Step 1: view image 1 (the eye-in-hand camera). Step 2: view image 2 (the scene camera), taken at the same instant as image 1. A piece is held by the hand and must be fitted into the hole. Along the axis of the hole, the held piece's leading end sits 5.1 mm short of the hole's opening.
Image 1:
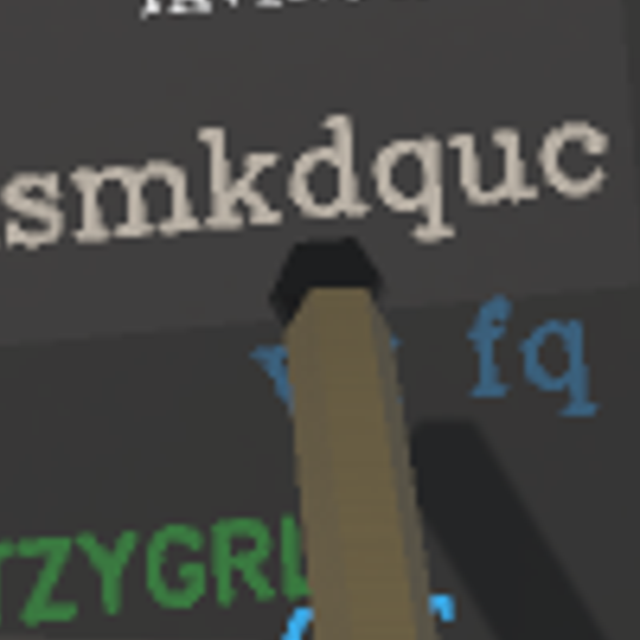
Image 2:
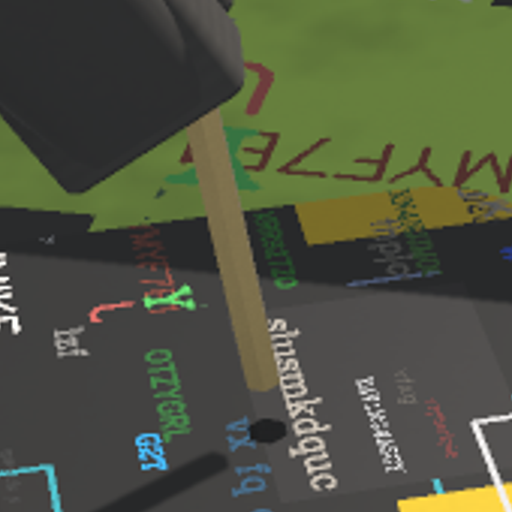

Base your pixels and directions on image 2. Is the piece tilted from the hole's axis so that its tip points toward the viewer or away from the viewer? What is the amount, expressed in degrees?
away, 1 degree
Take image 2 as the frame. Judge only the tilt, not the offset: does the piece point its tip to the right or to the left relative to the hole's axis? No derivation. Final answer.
right
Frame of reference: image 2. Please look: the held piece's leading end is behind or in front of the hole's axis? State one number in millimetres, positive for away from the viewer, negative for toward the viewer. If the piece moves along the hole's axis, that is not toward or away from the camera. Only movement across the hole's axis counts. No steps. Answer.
-0.1
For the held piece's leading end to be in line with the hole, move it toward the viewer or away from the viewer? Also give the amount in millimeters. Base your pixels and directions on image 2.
away, 0.1 mm
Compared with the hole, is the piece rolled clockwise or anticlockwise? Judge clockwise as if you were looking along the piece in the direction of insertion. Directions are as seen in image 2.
clockwise
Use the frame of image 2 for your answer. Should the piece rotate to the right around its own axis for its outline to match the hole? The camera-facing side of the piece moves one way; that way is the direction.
yes
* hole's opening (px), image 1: (328, 294)
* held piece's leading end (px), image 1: (337, 331)
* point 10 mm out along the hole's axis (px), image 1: (339, 366)
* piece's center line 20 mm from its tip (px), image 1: (371, 605)
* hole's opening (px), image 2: (267, 431)
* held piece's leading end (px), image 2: (263, 382)
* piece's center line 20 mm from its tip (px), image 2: (215, 175)
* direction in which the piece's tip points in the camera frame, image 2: [0.15, 0.75, 0.65]
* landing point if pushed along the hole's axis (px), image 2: (267, 431)
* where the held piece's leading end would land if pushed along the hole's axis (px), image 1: (332, 295)
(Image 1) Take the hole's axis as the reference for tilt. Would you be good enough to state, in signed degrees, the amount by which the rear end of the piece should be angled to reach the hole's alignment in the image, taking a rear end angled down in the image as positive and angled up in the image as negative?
-7°
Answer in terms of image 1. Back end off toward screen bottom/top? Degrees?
Toward screen bottom, 7°
